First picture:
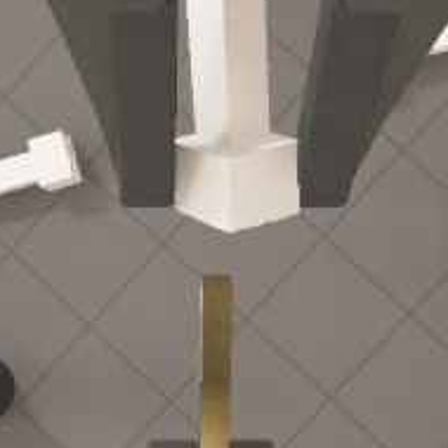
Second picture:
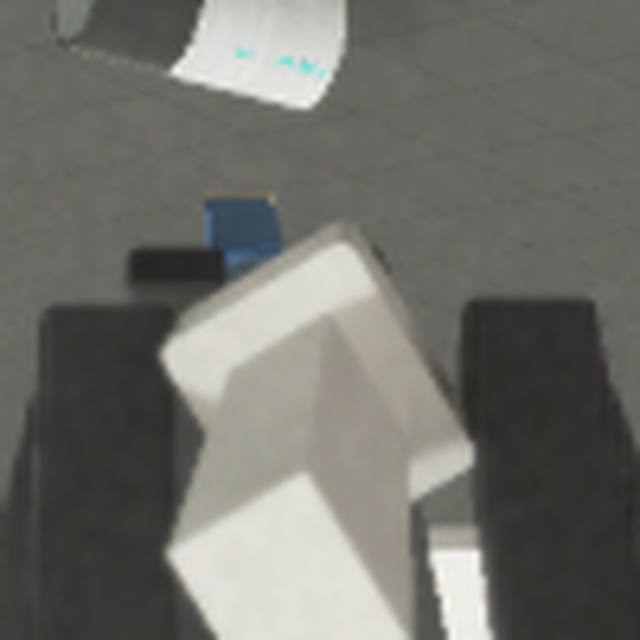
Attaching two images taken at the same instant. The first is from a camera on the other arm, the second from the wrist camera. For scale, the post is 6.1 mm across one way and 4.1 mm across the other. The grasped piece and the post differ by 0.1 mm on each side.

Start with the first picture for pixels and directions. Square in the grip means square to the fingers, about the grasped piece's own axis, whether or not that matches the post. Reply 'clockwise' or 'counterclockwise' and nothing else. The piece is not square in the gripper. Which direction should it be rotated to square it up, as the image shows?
clockwise

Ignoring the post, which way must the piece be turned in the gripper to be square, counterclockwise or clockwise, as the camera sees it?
It must be turned clockwise in the gripper.
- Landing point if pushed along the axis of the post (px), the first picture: x=234, y=265
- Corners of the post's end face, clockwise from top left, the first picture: x=200, y=275, x=230, y=275, x=233, y=292, x=202, y=292

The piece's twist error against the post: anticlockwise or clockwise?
The twist error is anticlockwise.

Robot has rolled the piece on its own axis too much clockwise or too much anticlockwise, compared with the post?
anticlockwise

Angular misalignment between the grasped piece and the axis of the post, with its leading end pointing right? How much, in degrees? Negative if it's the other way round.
5

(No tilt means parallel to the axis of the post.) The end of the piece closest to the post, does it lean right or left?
It leans right.
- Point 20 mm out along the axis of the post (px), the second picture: x=282, y=536
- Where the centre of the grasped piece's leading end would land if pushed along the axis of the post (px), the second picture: x=316, y=345
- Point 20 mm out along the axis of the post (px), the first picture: x=219, y=140
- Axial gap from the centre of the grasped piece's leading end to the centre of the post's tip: 8.2 mm
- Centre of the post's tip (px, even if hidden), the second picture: x=270, y=454
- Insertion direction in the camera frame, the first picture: [0.00, 0.92, 0.38]
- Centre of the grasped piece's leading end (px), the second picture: x=323, y=369
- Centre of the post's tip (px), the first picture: x=216, y=283
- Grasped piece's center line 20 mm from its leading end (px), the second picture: x=312, y=444
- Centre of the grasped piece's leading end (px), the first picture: x=236, y=211

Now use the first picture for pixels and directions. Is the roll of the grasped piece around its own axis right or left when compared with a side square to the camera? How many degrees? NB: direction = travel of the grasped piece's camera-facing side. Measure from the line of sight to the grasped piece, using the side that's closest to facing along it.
Right, 34°

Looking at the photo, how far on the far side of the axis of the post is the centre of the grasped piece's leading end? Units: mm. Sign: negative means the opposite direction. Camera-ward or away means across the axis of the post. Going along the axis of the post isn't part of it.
7.0

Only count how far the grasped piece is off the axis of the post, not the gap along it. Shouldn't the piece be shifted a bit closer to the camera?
Yes
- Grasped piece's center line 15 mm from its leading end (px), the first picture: x=230, y=106
